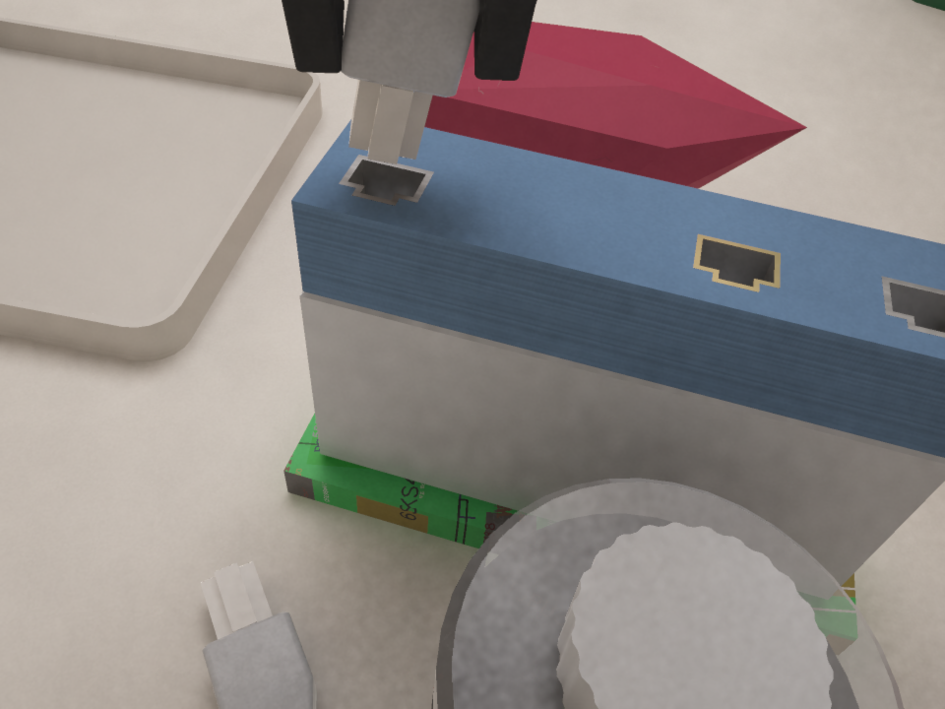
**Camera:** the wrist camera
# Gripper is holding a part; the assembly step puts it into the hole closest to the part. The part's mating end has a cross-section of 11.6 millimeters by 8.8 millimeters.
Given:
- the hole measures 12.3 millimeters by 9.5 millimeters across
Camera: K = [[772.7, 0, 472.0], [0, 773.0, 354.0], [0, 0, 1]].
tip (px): (383, 142)
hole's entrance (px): (387, 178)
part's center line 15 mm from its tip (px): (398, 66)
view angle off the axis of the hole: 54°
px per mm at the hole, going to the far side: 3.4
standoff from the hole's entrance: 6.8 mm
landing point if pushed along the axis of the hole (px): (383, 174)
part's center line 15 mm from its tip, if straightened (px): (381, 60)

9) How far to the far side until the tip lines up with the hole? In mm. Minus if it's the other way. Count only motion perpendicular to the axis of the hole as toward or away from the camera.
-1.0

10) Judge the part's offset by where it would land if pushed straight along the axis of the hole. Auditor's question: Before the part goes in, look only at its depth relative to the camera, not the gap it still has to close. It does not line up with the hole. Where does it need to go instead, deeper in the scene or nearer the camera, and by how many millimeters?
Nearer the camera, 1.0 mm

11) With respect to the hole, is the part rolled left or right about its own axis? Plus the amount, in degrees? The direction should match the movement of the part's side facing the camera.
19° right

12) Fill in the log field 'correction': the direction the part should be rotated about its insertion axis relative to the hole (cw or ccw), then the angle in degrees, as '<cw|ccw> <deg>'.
cw 19

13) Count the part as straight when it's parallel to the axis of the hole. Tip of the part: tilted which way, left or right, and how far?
10° to the left

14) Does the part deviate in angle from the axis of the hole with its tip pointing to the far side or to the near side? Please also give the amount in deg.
5° to the far side
